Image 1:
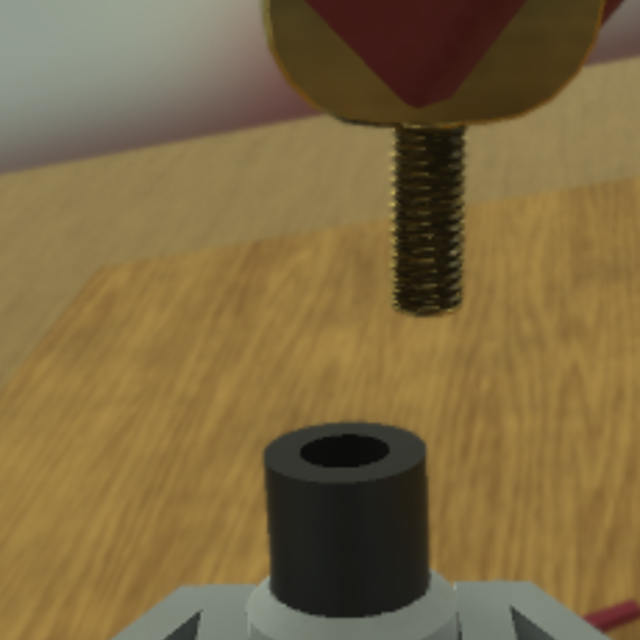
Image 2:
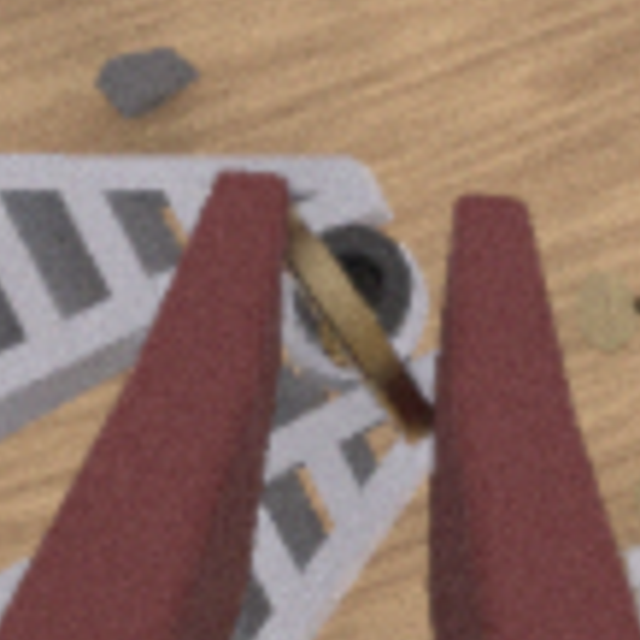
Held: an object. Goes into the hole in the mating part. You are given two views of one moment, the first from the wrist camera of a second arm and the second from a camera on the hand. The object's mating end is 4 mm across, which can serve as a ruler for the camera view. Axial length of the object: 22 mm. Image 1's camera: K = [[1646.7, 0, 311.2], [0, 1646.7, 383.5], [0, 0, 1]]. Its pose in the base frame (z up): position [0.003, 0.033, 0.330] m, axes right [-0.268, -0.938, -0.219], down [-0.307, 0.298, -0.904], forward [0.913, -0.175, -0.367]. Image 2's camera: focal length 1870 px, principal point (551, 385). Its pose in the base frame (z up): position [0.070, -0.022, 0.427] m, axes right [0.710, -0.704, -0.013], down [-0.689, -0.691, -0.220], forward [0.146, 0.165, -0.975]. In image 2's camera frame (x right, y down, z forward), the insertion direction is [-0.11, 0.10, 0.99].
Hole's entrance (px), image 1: (344, 450)
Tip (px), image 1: (426, 306)
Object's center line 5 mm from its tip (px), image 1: (427, 214)
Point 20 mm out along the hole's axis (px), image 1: (328, 94)
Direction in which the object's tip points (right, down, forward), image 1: [0.01, 0.93, 0.36]
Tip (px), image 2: (349, 341)
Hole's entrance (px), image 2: (351, 284)
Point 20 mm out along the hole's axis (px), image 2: (353, 238)
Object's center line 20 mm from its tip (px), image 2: (348, 319)
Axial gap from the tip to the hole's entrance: 9.1 mm
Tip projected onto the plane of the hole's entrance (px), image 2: (348, 356)
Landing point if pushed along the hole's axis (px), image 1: (430, 465)

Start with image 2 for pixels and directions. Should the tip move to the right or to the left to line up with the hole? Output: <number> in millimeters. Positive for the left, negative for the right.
-0.2

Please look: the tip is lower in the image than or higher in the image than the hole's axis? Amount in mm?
Lower, 5.4 mm

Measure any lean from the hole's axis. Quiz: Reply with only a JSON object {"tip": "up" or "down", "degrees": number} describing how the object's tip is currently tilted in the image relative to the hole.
{"tip": "up", "degrees": 3}

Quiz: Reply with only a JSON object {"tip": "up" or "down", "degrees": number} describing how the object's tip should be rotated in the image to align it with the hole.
{"tip": "down", "degrees": 3}
